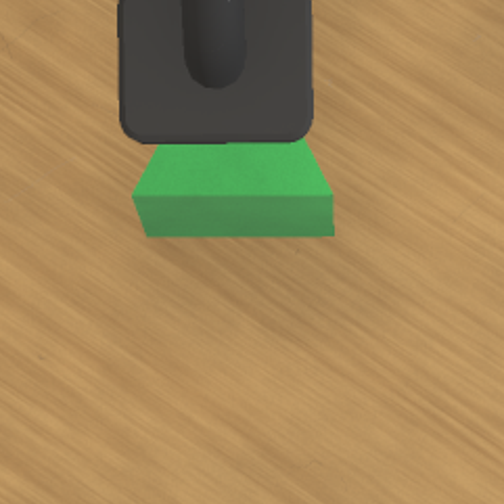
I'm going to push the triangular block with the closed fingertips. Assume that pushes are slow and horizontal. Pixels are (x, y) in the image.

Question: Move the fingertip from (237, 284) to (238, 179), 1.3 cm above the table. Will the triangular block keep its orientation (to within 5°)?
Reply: Yes.
